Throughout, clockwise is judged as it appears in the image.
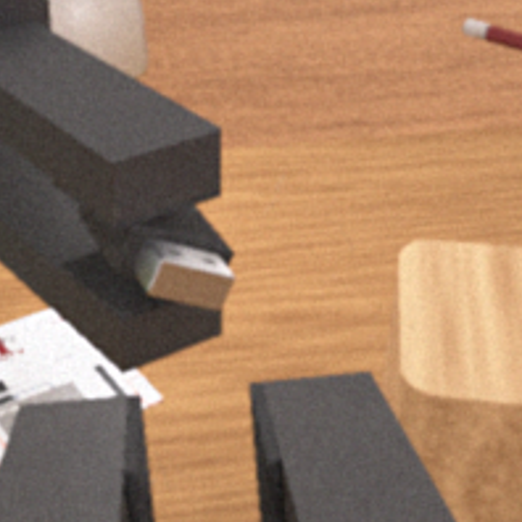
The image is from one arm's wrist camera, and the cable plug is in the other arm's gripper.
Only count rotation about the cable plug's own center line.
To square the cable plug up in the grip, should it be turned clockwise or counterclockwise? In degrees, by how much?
26° counterclockwise
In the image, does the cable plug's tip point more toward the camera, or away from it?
Toward
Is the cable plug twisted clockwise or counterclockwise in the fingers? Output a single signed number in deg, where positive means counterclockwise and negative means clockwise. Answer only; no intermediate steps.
-26
